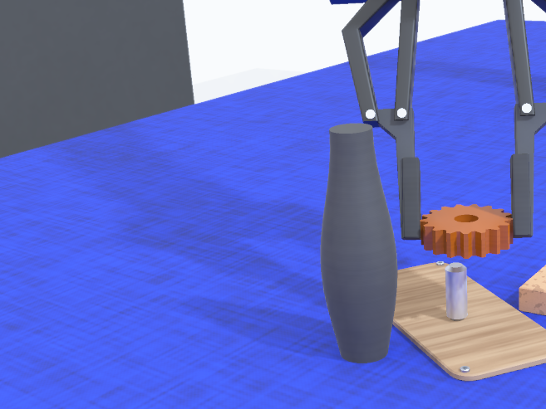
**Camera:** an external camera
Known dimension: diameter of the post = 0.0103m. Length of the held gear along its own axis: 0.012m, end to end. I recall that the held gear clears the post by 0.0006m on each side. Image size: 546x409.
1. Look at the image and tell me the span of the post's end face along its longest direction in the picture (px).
14

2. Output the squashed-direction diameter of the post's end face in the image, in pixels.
5

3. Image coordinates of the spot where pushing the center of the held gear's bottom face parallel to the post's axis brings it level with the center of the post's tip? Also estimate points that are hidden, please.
(467, 265)

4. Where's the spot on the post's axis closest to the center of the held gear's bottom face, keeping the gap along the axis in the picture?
(455, 241)

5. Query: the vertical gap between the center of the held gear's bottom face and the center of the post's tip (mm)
12

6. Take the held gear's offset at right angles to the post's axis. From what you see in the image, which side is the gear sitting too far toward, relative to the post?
The right

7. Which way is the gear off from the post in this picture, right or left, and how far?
Right, 5 mm

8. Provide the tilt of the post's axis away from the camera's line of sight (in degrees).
68

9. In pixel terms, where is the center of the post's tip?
(455, 264)

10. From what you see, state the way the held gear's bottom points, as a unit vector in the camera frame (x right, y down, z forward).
[0.07, 0.94, 0.32]

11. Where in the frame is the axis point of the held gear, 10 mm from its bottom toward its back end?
(466, 222)

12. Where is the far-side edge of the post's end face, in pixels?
(455, 262)

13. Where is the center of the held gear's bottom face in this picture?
(466, 242)

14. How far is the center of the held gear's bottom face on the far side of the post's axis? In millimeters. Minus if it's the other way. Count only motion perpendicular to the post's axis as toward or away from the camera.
-1
